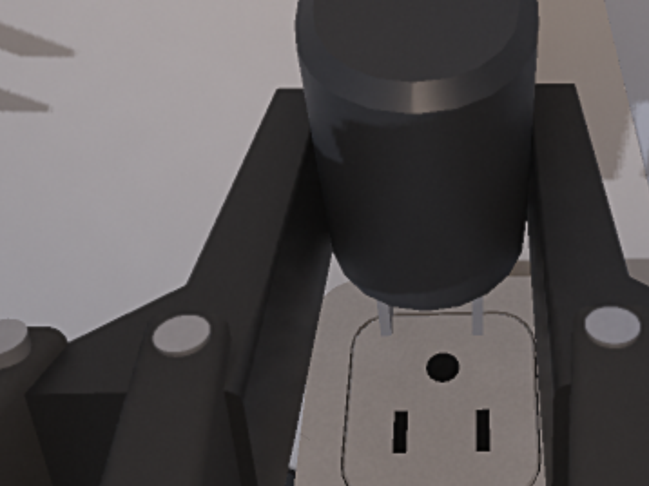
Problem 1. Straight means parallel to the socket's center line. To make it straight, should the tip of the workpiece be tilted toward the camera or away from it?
The tip should be tilted 2.8° toward the camera.

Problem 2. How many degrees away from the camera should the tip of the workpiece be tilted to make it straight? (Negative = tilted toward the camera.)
-2.8°

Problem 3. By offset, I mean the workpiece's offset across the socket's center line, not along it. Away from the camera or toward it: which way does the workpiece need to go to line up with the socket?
toward

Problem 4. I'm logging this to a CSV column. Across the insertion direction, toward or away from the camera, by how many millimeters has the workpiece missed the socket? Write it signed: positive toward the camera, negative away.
-6

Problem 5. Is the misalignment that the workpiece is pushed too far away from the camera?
Yes
